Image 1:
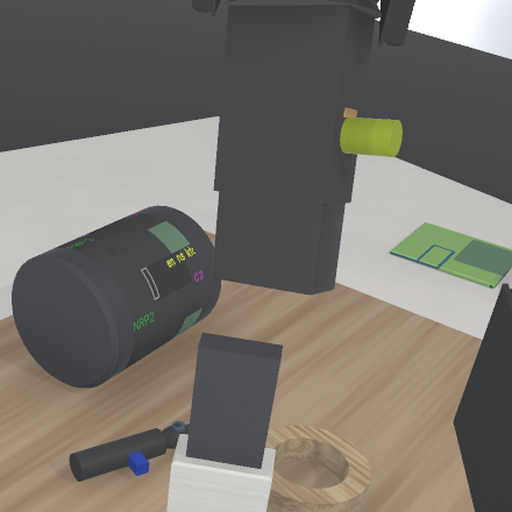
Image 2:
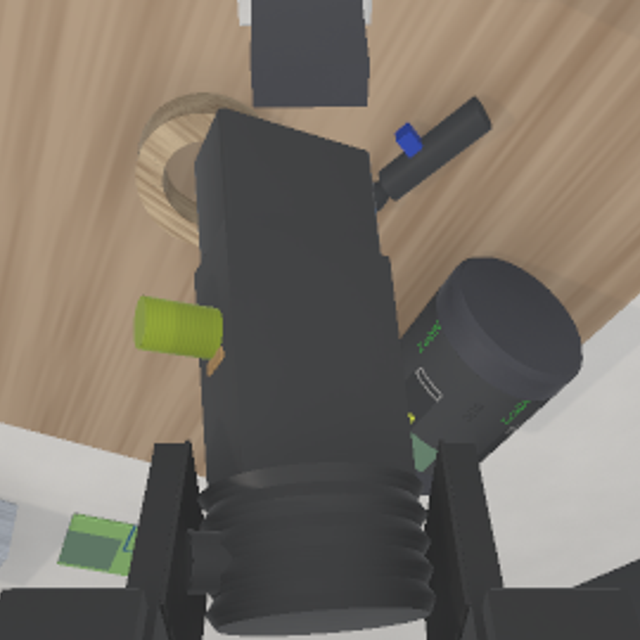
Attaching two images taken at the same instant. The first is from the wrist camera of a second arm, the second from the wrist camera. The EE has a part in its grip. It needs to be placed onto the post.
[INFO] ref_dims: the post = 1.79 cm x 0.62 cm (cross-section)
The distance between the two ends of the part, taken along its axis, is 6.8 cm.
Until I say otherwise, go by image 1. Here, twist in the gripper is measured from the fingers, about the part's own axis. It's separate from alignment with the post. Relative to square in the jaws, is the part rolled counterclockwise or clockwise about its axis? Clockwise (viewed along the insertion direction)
clockwise
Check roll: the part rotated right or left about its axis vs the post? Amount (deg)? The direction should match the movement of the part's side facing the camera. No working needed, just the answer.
left, 25 deg
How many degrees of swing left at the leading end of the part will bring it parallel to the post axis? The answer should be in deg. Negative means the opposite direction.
3
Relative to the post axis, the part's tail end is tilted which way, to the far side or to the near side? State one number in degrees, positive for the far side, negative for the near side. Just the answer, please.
18
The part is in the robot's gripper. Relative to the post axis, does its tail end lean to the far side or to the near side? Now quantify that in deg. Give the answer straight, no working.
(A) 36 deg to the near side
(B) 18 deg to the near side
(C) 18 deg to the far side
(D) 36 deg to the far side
C
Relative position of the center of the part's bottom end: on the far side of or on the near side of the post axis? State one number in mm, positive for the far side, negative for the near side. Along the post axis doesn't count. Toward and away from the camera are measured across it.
2
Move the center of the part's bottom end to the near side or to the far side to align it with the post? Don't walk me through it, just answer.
near side
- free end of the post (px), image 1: (241, 345)
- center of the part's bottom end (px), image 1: (272, 284)
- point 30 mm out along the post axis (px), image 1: (260, 214)
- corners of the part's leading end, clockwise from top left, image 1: (210, 278), (237, 273), (335, 290), (312, 295)
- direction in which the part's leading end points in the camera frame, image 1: [-0.08, 0.95, 0.31]
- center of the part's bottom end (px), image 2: (282, 157)
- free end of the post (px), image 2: (310, 86)
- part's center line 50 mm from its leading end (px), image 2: (312, 486)
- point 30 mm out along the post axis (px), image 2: (317, 212)
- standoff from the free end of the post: 15 mm
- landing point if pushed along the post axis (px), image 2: (280, 99)
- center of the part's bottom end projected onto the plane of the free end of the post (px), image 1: (262, 345)
